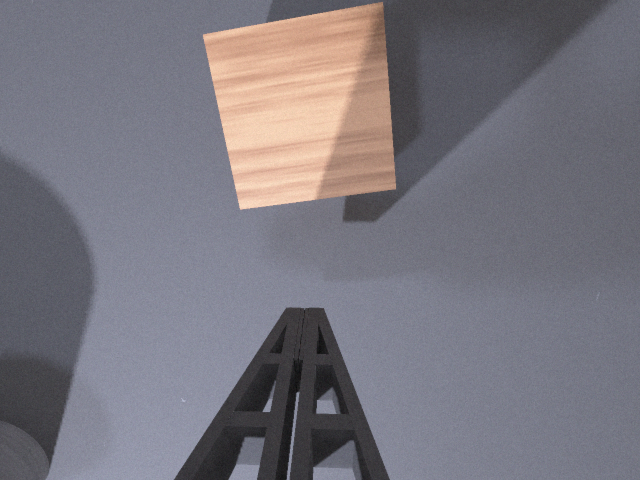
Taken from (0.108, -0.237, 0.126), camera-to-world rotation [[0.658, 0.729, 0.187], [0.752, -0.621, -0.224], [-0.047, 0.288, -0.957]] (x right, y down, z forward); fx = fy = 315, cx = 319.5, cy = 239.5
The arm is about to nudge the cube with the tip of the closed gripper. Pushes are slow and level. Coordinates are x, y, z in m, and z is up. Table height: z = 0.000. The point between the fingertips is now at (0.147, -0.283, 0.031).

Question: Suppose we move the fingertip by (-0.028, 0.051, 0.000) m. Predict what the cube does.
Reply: It slides, and turns counterclockwise by about 25° (seen from above).
